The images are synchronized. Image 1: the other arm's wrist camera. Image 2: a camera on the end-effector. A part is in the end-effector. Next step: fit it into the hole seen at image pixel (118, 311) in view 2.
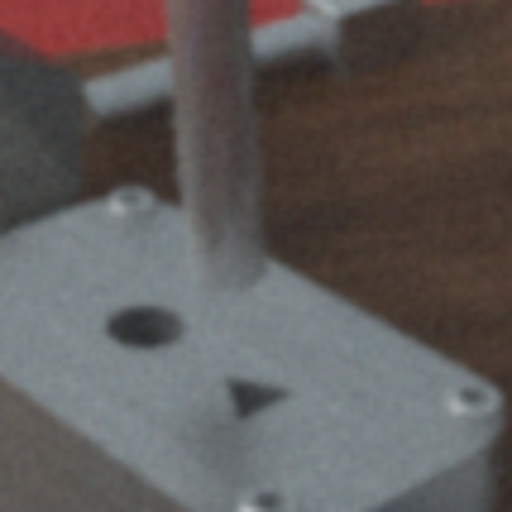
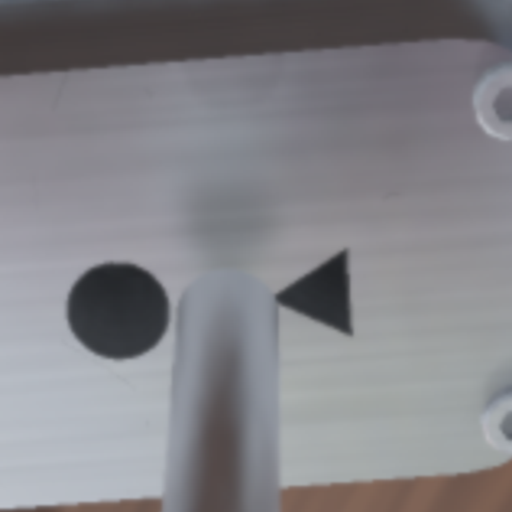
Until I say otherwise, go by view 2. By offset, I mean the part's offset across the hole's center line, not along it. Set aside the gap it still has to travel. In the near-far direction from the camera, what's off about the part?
It's too near the camera.
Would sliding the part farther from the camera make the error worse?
No
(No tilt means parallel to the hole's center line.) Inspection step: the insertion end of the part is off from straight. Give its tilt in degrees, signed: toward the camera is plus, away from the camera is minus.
5.8°
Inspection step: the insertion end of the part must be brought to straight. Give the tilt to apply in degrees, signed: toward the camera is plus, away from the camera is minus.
-5.8°
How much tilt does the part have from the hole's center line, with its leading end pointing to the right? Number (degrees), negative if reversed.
+0.7
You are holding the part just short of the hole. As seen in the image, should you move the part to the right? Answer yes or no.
No
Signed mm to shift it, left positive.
10 mm
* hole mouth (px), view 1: (146, 327)
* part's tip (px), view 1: (227, 271)
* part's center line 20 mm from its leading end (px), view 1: (215, 114)
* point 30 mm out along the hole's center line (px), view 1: (148, 94)
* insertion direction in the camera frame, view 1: [-0.02, 0.90, 0.44]
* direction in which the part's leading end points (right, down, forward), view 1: [0.07, 0.88, 0.48]
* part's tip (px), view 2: (227, 315)
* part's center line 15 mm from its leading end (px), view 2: (224, 405)
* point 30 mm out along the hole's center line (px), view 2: (102, 457)
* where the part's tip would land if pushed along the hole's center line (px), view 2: (227, 268)
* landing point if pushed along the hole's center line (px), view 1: (225, 354)
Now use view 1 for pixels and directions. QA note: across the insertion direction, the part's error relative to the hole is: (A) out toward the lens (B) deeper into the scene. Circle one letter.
A
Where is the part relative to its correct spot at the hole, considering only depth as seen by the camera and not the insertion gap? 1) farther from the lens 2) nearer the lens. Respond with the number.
2
